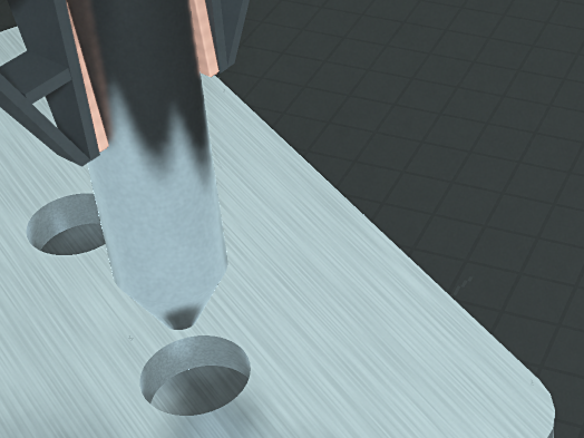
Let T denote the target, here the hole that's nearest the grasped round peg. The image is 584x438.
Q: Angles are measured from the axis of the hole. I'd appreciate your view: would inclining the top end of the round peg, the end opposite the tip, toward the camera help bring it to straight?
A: Yes
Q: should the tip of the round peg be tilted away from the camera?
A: yes
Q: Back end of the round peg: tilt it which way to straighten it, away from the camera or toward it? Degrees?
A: Toward the camera, 5°
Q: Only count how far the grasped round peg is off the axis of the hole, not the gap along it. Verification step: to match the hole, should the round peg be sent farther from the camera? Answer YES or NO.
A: NO
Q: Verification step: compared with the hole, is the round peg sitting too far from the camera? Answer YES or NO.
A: YES
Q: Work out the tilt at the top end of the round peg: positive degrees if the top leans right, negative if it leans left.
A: +4°
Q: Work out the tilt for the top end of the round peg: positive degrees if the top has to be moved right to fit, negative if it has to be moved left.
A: -4°
